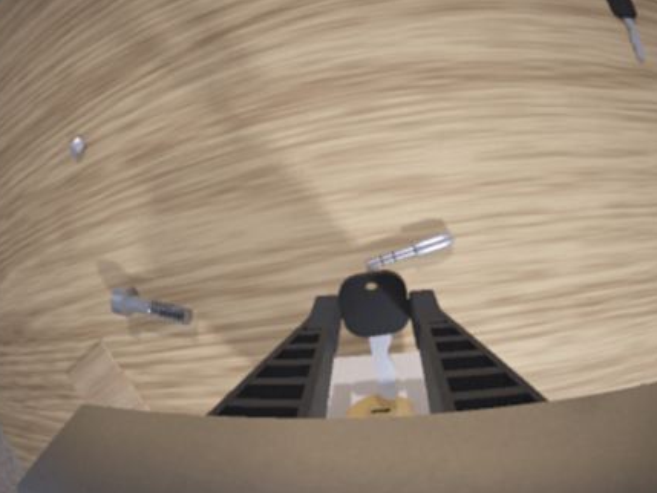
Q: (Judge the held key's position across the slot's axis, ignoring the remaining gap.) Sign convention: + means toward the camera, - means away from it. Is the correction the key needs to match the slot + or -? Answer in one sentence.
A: The correction is -.
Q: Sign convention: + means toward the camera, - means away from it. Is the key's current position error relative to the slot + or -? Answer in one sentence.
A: The error is +.
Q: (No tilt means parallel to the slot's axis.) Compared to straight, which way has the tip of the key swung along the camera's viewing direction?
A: Away from the camera
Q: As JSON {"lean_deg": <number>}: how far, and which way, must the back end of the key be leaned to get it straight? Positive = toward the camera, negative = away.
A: {"lean_deg": -10}
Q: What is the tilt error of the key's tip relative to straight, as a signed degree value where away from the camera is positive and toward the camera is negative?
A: +10°
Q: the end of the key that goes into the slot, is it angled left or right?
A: right
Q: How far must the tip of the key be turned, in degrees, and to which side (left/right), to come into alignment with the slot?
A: 4 degrees, left
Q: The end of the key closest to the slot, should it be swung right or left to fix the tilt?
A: It should be swung left.
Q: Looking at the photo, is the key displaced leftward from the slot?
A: No
